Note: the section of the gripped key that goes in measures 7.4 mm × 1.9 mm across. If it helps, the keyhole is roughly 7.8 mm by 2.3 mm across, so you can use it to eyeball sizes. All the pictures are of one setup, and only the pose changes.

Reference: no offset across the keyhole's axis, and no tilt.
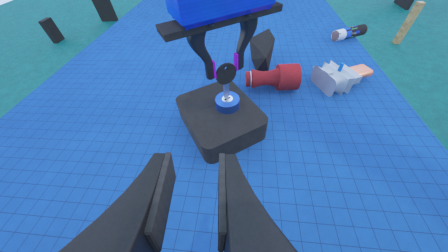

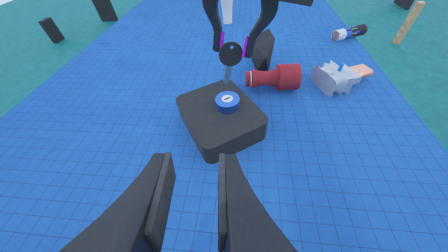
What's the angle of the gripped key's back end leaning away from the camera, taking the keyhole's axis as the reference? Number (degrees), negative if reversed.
4
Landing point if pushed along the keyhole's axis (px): (227, 98)

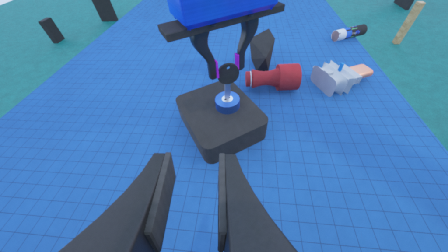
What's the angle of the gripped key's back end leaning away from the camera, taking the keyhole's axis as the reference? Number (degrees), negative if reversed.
1
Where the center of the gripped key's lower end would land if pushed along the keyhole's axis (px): (227, 99)

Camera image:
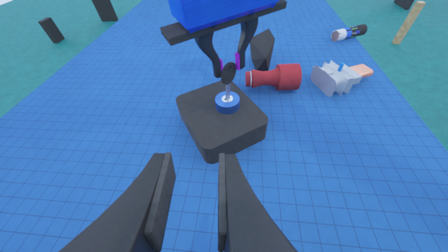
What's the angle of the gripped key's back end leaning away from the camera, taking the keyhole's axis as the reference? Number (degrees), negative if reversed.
4
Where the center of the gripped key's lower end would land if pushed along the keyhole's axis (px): (228, 99)

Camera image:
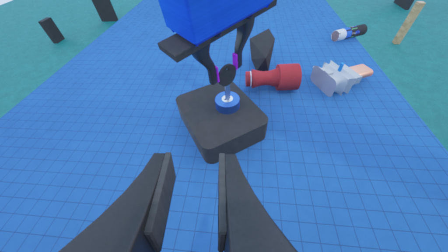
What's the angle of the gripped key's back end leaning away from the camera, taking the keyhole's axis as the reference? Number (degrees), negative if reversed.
0
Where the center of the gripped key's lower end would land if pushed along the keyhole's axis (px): (228, 99)

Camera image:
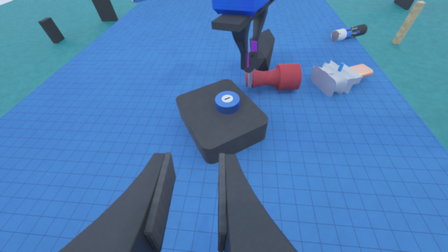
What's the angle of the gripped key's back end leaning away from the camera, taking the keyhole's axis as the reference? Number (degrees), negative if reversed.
3
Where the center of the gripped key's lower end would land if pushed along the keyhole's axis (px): (250, 87)

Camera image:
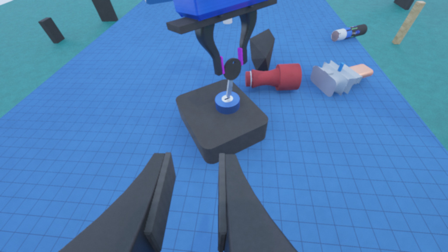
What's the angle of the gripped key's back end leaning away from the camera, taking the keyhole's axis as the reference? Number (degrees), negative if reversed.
17
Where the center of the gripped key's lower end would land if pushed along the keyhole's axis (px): (228, 98)

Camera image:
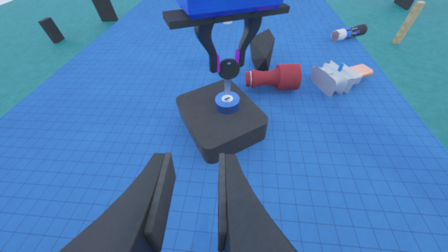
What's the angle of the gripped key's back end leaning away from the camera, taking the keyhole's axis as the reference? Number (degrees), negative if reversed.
0
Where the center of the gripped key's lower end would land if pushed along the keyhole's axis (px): (227, 95)
